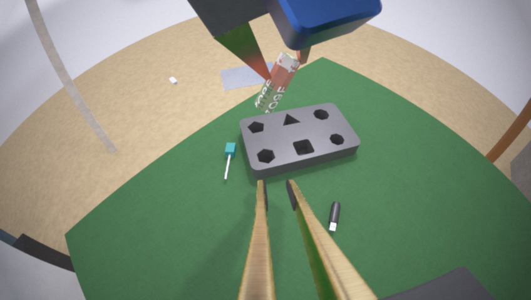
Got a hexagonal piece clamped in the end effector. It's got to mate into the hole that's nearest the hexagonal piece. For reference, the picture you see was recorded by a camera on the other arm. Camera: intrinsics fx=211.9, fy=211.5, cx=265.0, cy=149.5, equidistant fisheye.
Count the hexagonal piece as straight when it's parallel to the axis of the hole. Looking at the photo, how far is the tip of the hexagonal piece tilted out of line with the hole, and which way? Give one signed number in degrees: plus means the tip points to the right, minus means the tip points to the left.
-28°
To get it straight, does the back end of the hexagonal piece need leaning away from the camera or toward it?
Toward the camera
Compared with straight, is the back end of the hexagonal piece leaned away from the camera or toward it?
Away from the camera
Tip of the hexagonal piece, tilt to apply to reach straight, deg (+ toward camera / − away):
-13°
